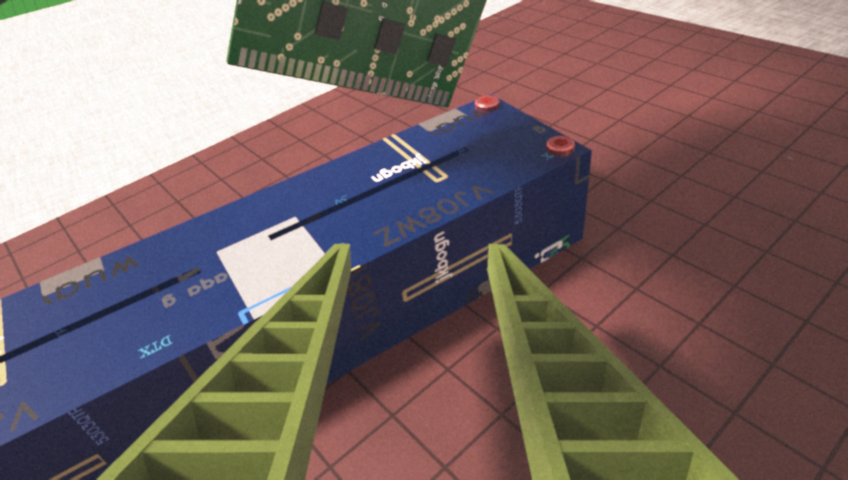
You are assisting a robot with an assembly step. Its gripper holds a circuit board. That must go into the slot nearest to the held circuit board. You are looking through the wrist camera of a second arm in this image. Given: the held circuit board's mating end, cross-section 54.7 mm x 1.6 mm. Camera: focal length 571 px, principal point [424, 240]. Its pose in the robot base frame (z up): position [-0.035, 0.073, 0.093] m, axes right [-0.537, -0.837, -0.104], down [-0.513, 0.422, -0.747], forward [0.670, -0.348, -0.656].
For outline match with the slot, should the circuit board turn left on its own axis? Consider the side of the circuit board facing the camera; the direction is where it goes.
No

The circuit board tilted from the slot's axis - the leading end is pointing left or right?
Left

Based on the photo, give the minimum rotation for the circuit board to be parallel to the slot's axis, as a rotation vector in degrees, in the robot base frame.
[-28, 2, 0]

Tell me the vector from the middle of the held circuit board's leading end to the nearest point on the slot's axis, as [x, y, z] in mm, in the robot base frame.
[-7.8, 1.9, 0.0]

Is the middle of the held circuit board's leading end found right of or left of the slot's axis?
Left

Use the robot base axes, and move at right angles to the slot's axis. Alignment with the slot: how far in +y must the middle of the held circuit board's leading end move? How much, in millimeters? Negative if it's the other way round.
1.9

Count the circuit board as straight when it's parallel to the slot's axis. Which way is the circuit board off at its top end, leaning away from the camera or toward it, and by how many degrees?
Away from the camera, 10°

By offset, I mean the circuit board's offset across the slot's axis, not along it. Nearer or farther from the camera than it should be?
farther

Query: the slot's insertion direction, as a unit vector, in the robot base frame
[0.00, 0.00, -1.00]
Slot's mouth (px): [375, 190]
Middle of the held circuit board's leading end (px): [349, 88]
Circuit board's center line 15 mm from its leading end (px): [367, 21]
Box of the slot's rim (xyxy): [267, 146, 470, 240]
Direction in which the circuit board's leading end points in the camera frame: [-0.32, 0.84, 0.43]
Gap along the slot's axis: 23.6 mm
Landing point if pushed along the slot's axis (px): [367, 173]
